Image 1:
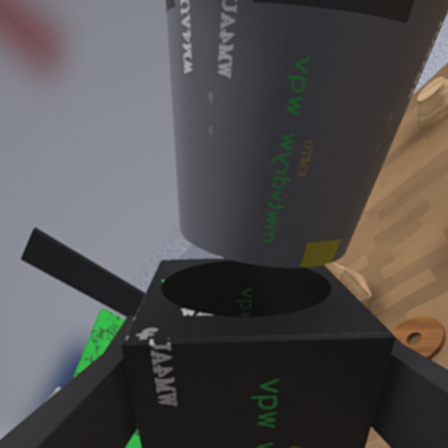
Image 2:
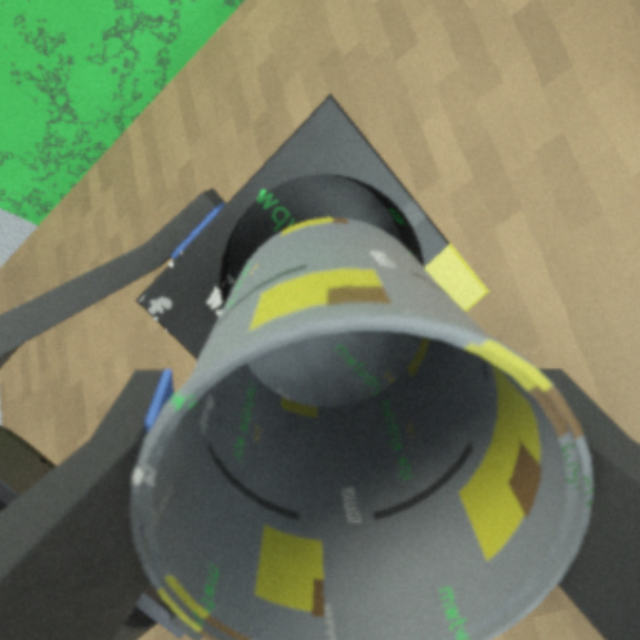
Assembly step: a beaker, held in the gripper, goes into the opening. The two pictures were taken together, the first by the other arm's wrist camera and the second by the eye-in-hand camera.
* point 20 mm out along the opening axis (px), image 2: [328, 301]

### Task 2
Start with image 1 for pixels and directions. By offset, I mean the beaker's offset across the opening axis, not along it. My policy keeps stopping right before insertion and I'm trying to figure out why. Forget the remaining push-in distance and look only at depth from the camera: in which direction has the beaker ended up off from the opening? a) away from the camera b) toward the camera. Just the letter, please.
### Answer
b

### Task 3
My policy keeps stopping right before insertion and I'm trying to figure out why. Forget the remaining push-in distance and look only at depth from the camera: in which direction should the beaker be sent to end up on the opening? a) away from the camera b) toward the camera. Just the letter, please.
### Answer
a
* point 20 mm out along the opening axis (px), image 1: [245, 213]

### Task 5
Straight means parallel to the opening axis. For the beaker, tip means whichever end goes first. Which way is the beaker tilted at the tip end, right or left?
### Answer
Left
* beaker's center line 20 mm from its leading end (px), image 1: [276, 150]
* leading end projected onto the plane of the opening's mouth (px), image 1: [260, 285]

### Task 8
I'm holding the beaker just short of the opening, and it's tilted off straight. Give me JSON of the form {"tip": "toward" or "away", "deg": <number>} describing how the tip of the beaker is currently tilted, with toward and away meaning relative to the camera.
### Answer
{"tip": "away", "deg": 7}

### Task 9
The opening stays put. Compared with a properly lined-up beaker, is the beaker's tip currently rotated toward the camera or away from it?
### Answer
The tip is rotated 7° away from the camera.
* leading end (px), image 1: [262, 232]

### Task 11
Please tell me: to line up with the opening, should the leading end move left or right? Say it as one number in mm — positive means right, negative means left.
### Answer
-5
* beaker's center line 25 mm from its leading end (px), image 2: [336, 367]
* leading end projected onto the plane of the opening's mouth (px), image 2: [325, 308]
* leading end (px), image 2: [329, 321]
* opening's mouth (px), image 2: [322, 286]
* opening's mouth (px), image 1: [244, 282]
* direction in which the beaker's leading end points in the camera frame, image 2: [0.00, -0.56, 0.83]

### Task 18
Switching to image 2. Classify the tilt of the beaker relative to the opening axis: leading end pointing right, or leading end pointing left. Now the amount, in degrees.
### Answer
1° right

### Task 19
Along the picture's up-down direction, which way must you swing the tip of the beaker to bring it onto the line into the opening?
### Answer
Downward

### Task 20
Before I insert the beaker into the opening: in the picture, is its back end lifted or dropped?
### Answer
Dropped
